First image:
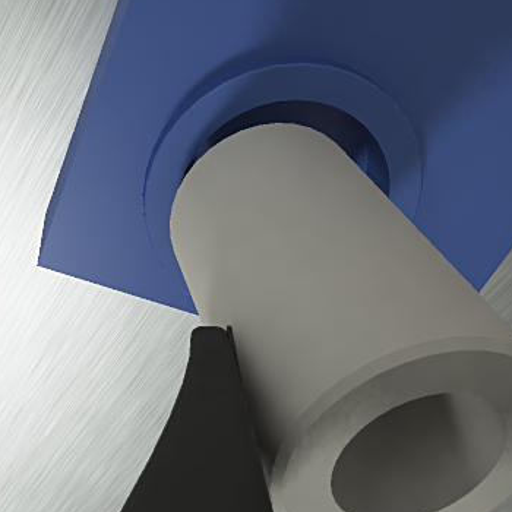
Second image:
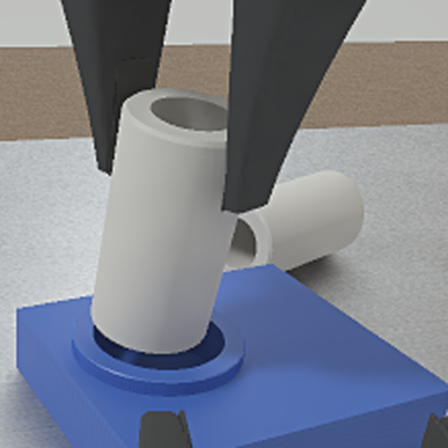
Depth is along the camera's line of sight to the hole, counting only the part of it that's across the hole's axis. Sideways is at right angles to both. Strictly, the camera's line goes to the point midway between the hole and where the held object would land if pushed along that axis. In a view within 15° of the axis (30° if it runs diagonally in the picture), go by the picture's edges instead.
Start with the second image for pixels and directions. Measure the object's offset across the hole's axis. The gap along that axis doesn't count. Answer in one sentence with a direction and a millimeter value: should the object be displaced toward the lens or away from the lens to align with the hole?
It should be displaced 2.6 mm toward the lens.
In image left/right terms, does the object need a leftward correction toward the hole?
No
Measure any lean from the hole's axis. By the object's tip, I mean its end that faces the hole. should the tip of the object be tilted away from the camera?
no
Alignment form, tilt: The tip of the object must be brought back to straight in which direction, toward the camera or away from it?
The tip must be brought back 6° toward the camera.
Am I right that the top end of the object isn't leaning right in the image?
No
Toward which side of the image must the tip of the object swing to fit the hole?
Right
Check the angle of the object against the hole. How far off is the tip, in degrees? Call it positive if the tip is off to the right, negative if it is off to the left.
-5°
